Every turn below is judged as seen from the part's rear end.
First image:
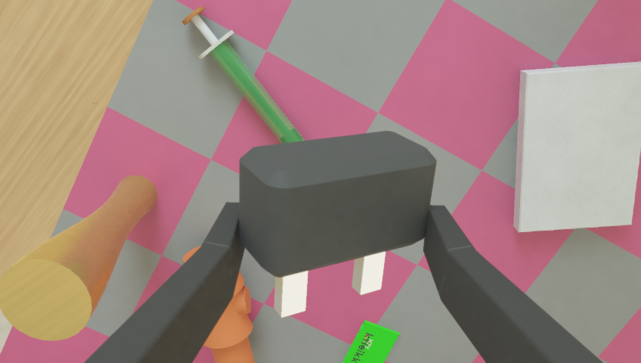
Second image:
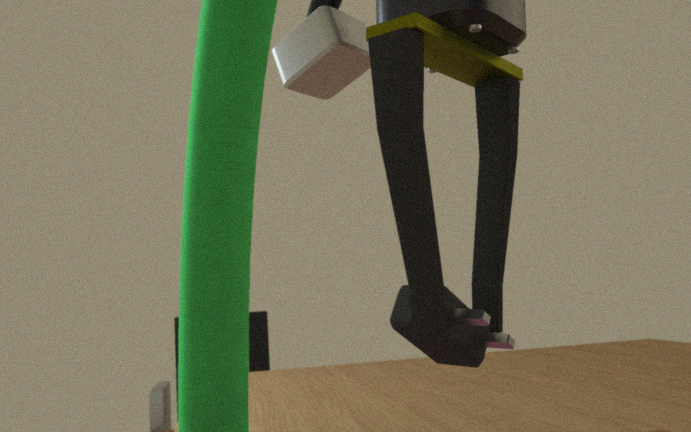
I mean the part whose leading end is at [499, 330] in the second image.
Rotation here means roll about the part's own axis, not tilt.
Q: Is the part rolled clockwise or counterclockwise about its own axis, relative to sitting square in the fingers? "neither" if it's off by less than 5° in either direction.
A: Counterclockwise
